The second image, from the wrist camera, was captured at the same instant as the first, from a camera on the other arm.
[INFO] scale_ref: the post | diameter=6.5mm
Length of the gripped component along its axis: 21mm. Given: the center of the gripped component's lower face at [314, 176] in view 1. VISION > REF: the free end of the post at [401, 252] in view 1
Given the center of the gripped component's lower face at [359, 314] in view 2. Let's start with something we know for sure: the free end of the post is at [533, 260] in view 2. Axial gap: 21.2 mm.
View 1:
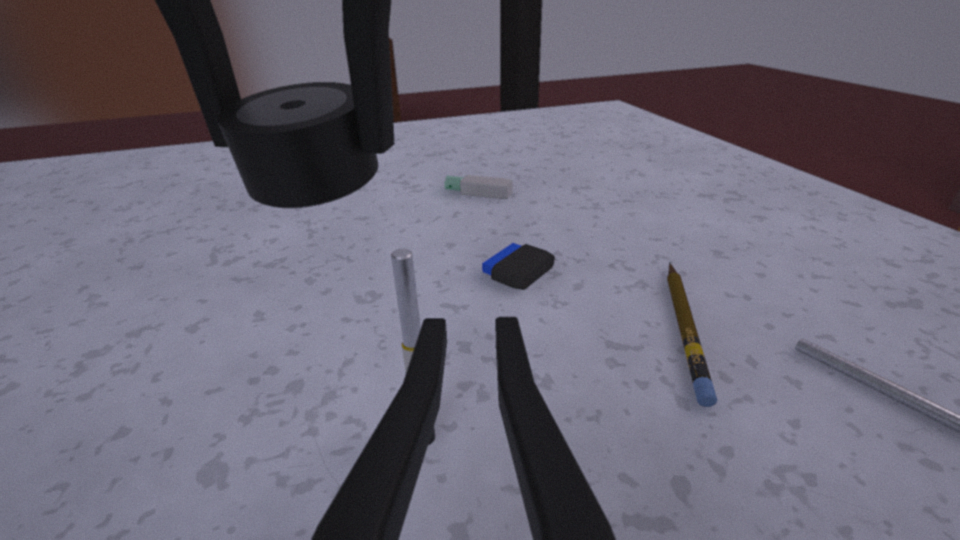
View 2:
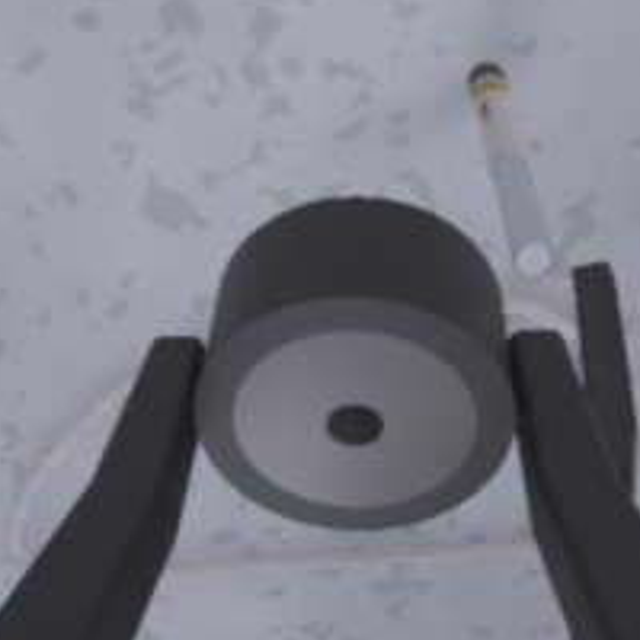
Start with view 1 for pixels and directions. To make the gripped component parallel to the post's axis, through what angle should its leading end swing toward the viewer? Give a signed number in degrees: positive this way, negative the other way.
+6
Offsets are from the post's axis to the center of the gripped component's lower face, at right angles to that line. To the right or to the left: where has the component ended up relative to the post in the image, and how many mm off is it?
To the left, 20.8 mm
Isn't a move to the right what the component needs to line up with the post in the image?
Yes
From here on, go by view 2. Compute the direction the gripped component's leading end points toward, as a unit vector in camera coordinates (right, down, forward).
[0.01, -0.55, 0.83]
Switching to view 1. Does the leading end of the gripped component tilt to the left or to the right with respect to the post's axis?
right
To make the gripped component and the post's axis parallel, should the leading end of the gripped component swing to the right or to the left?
left
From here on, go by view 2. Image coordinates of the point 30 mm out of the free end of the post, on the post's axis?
[561, 371]
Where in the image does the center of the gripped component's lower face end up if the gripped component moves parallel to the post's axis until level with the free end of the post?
[362, 240]
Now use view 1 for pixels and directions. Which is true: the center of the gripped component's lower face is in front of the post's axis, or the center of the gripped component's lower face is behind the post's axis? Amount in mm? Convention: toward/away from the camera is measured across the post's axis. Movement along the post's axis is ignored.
behind, 15.4 mm
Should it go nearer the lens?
Yes
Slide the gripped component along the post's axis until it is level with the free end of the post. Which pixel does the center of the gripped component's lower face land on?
[328, 240]
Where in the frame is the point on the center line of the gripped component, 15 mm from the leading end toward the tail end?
[299, 126]
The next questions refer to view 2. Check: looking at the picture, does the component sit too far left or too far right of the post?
Too far left
